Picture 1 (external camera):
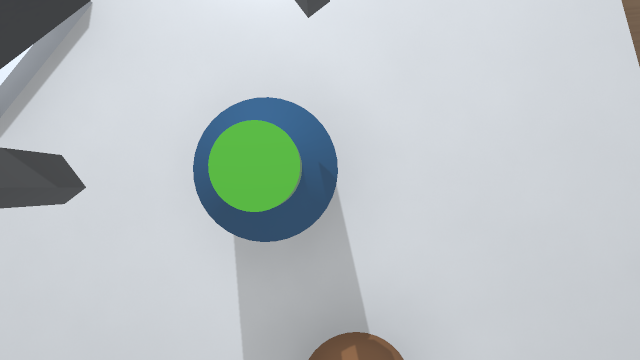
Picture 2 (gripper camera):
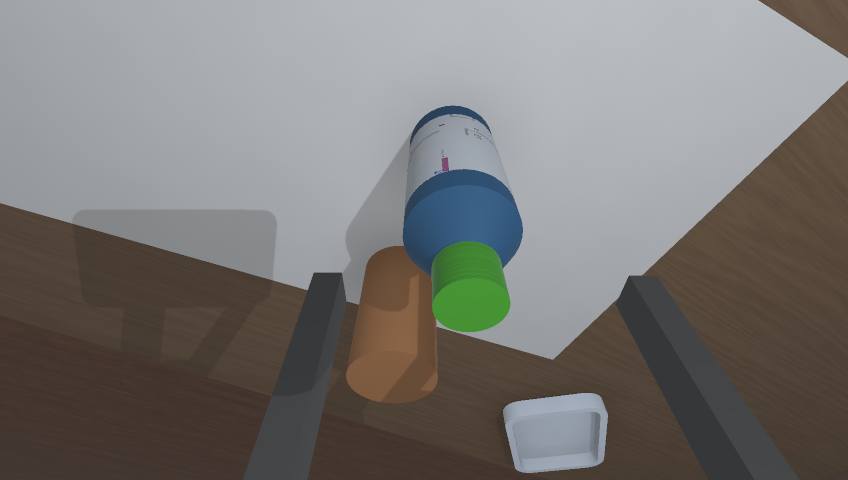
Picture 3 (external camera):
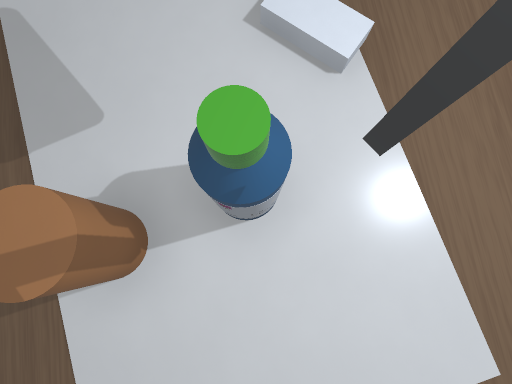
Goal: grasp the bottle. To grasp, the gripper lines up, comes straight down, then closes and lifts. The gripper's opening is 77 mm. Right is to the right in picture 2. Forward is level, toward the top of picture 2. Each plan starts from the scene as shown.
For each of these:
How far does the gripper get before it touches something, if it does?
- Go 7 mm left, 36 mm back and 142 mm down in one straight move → About 142 mm
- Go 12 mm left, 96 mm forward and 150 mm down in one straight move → About 163 mm
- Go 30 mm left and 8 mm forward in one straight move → All the way
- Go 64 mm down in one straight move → All the way
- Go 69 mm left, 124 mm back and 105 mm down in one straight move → About 154 mm
